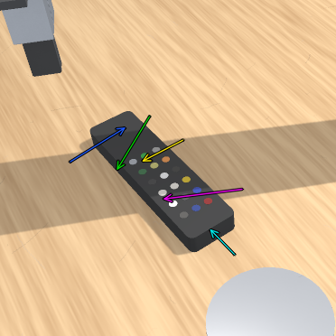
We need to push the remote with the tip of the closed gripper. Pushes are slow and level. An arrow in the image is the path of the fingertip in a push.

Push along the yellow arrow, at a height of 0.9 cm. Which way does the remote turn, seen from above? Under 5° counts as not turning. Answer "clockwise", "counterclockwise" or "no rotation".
counterclockwise
